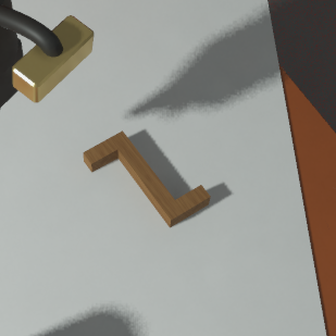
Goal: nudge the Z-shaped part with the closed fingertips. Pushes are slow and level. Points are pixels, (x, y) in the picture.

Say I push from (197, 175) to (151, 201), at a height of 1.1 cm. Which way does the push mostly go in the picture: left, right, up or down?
left

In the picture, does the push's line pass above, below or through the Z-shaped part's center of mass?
Below it

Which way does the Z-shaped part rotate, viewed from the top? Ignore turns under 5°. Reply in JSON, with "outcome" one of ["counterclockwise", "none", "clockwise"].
{"outcome": "clockwise"}
